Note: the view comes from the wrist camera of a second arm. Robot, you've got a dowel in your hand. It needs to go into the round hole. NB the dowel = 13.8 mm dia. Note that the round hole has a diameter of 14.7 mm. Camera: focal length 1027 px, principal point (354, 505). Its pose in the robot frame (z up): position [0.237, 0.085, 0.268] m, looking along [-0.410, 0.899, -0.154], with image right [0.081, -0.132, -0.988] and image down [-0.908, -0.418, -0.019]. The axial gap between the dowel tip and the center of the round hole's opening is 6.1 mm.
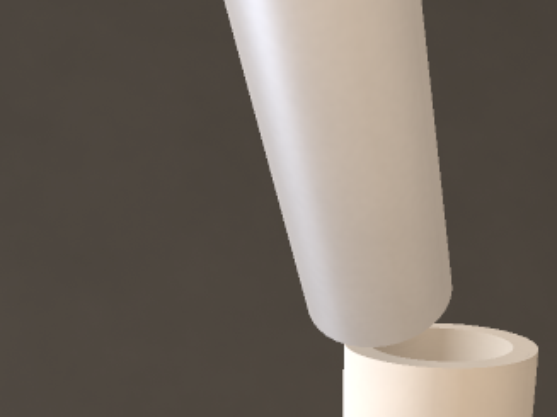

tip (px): (379, 293)
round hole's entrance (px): (440, 343)
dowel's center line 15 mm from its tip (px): (354, 161)
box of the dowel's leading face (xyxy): [307, 243, 451, 347]
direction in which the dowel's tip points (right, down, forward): [0.16, 0.56, 0.82]
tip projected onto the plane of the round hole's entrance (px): (377, 355)
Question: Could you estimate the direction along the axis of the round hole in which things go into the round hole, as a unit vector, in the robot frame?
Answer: [-1.00, -0.04, -0.06]
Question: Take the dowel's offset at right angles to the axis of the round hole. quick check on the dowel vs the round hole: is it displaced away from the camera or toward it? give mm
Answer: toward the camera, 6.0 mm
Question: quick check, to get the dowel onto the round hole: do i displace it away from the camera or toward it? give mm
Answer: away from the camera, 6.0 mm
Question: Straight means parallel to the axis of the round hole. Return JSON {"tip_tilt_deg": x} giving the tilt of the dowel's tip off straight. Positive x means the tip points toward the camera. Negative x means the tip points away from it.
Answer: {"tip_tilt_deg": -34}
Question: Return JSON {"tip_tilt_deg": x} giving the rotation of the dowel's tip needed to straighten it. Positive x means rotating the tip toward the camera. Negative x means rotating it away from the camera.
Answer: {"tip_tilt_deg": 34}
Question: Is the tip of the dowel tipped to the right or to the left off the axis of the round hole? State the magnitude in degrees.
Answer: 8° right
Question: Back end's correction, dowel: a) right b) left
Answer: a
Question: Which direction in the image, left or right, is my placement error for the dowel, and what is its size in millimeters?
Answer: Left, 6.2 mm
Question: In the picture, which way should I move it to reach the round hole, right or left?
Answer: right
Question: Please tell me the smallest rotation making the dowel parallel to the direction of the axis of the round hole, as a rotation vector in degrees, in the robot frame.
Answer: [-2, 15, 31]
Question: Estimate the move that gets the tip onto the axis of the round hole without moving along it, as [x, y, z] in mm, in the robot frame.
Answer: [0.2, 4.7, -7.3]
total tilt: 35°
